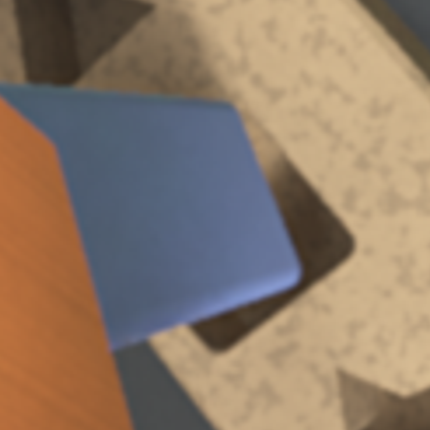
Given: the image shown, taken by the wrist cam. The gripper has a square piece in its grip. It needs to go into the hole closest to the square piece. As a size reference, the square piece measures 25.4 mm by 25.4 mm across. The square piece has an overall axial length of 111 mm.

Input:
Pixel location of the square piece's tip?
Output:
(177, 223)

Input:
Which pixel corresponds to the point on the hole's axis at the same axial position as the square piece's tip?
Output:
(188, 239)

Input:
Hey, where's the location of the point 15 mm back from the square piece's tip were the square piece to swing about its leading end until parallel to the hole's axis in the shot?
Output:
(136, 230)

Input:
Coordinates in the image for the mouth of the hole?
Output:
(226, 232)

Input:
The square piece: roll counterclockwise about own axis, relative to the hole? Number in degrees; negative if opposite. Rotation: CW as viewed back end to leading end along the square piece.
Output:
-18

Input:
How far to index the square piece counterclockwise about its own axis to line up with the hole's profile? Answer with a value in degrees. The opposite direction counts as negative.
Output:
18

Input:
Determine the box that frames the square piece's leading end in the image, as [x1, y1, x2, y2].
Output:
[60, 94, 305, 345]

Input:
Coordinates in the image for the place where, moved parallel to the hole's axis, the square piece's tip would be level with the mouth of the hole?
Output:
(216, 217)
